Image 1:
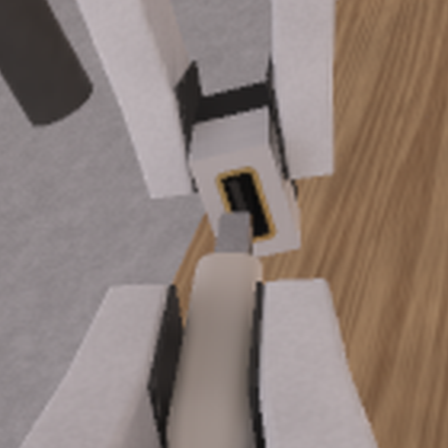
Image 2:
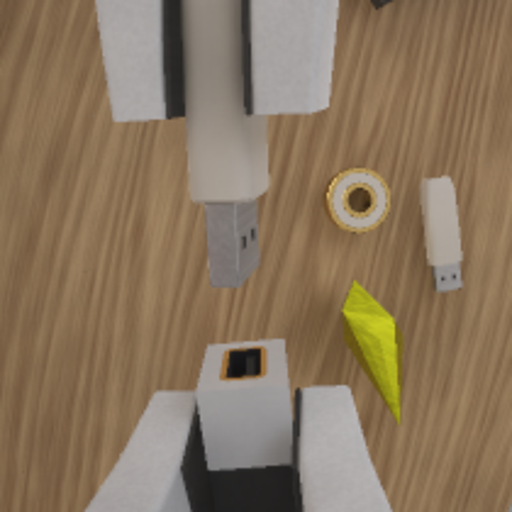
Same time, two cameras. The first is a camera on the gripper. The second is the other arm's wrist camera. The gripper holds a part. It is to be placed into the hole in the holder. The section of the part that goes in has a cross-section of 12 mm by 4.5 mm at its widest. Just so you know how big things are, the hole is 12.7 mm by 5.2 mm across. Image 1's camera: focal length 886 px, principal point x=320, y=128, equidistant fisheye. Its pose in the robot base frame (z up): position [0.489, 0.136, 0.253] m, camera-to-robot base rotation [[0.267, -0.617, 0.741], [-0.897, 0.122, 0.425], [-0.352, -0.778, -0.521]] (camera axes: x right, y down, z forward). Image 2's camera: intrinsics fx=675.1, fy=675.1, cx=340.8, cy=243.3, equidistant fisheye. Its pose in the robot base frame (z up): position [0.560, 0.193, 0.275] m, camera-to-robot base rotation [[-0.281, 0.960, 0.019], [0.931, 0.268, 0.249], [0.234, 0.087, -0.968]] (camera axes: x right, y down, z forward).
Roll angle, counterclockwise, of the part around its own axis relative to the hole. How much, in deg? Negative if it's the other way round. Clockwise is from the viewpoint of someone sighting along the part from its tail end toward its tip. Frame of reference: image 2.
-13

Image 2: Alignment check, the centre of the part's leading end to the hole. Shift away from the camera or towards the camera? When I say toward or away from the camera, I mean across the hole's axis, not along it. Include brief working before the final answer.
Image 2: tip at x=236, y=276, hole at x=244, y=362
Image 1: tip at x=237, y=247, hole at x=246, y=206
Let g be the gap along the axis, d the offset away from image 2's camera, and s the offset to the right in image 2
s ≈ 0.3 mm
In image 2 it looks 12.8 mm out along the axis: 0.94 g + 0.34 d = 12.8
In image 1 it looks 6.0 mm out along the axis: 0.54 g + 0.79 d + 0.3 s = 6.0
Solving: g = 14.5 mm, d = -2.4 mm
Final answer: Away

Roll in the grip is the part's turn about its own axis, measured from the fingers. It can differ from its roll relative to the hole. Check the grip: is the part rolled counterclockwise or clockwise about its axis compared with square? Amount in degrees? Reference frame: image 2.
3° clockwise

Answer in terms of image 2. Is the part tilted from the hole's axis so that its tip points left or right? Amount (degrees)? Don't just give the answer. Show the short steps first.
Tip at x=236, y=276
30 mm back along its center line: x=225, y=70
If it were straight, that would be at x=218, y=71
The difference has a component of 7.2 px right
At about 7.03 px/mm, that's 7.2 / 7.03 = 1.0 mm
Its tail end leans asin(1.0 / 30) = 2° that way, so its tip points left
Final answer: 2° left

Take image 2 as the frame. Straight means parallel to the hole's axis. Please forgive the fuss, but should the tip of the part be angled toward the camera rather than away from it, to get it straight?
Yes

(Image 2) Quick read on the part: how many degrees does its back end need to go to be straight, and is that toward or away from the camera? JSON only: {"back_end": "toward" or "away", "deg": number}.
{"back_end": "away", "deg": 3}

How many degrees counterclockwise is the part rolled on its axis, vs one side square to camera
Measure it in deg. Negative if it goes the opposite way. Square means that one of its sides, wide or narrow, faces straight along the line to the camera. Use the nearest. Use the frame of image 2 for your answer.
-17

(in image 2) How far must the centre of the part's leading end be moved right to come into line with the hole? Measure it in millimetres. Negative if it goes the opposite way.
-0.3

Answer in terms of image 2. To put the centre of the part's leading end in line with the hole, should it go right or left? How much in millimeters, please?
0.3 mm left
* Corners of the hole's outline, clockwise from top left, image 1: x=220, y=178, x=251, y=170, x=271, y=234, x=241, y=240
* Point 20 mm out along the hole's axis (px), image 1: x=244, y=281
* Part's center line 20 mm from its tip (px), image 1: x=227, y=331
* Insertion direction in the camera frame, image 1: [-0.06, -0.47, 0.88]
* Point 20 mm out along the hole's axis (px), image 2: x=230, y=237
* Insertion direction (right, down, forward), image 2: [0.07, 0.98, 0.18]
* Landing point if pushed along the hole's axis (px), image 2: x=246, y=367
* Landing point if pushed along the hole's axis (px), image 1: x=239, y=195
